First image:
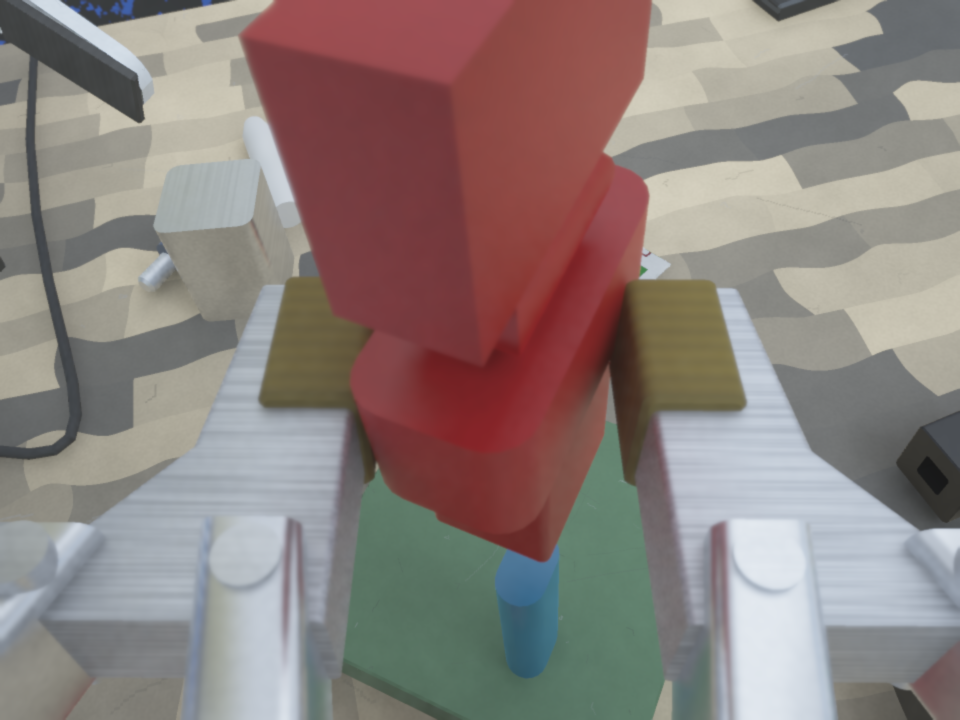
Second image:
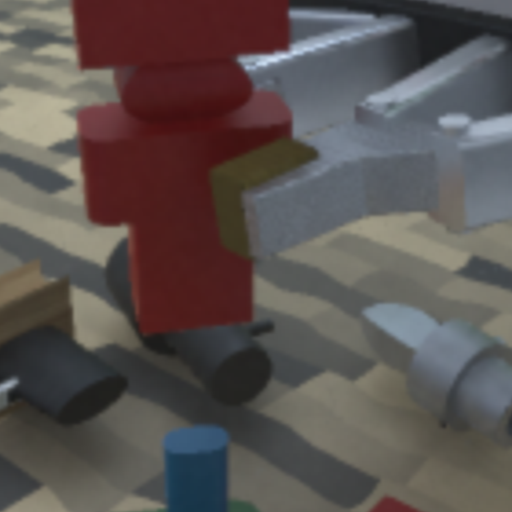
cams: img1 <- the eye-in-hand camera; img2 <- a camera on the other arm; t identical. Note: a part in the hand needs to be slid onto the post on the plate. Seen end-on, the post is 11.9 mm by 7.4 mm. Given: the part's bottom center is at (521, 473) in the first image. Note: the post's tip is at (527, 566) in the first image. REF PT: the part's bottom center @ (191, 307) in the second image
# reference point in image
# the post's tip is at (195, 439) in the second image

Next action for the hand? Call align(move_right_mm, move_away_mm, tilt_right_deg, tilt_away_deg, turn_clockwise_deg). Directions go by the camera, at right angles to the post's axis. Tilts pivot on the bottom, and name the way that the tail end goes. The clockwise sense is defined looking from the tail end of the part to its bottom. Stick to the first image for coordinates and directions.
align(0.0, 0.0, 0, 0, 0)

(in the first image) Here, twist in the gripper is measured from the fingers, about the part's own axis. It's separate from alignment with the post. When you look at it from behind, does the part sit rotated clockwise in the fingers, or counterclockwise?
clockwise

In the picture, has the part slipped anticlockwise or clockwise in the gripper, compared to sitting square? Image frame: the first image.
clockwise

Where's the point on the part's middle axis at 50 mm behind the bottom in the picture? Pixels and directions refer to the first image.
(500, 115)

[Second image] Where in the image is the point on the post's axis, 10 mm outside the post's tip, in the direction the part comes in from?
(194, 394)

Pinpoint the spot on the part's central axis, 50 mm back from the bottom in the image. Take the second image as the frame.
(178, 10)

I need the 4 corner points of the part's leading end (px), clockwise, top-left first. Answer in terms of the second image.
(131, 292), (237, 280), (254, 322), (140, 335)

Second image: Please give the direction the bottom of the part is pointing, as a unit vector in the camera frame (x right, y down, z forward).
[0.07, 0.88, 0.46]

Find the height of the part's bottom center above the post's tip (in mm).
27.8 mm

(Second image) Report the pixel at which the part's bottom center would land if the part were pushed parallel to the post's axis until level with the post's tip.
(195, 439)

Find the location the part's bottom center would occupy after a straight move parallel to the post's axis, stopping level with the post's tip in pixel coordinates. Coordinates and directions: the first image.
(527, 566)

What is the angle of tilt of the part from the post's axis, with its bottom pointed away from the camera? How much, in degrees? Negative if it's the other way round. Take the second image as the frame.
0.0
